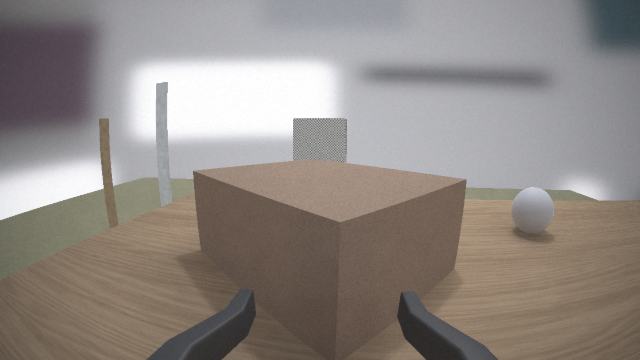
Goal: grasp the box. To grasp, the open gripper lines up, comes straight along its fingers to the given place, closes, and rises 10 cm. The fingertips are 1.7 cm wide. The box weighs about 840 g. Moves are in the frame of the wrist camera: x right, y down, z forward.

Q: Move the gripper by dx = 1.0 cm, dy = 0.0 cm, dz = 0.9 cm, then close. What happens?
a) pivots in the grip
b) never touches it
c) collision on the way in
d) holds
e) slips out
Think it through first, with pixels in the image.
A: Open fingertips: (276, 297) and (412, 297)
Their height above the table: 4.4 cm
Way in: clear.
The fingers overlap it by 0.8 cm from their tips.
They meet a corner or a slope.
That's too steep for friction to hold.
Answer: e

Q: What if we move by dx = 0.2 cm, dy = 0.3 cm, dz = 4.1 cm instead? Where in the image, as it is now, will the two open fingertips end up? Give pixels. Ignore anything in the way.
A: (272, 281) and (385, 283)

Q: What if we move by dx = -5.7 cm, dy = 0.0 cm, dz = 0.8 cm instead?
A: (166, 287) and (288, 301)
